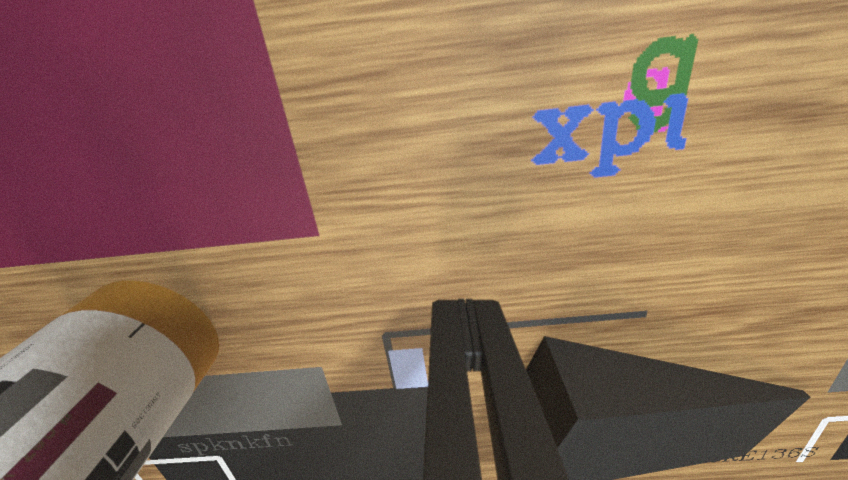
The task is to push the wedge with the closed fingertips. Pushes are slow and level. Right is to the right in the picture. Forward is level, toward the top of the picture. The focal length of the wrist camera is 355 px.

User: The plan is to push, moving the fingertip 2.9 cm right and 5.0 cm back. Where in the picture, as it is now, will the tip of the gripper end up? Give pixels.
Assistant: (541, 421)

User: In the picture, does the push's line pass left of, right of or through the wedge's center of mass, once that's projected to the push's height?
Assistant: Left of it

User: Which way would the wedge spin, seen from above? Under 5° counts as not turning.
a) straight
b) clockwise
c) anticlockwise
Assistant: c

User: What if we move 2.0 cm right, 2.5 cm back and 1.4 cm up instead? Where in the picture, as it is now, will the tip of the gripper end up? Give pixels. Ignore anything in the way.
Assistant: (537, 411)

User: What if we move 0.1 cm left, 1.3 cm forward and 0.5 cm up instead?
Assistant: (464, 278)

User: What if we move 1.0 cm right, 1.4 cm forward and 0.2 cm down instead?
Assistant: (503, 260)
